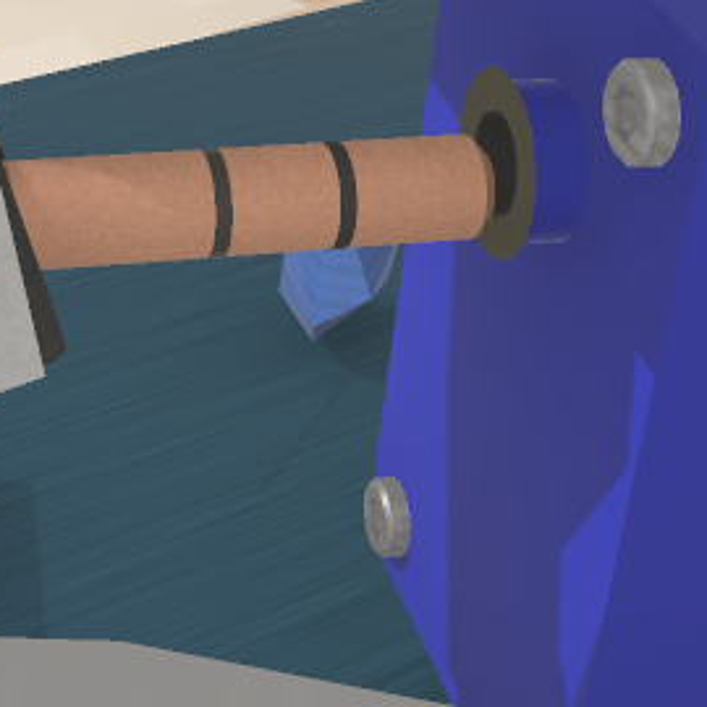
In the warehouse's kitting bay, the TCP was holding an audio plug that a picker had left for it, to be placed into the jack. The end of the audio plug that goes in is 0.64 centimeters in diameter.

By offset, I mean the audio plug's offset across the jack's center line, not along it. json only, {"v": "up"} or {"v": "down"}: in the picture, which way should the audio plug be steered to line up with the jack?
{"v": "up"}
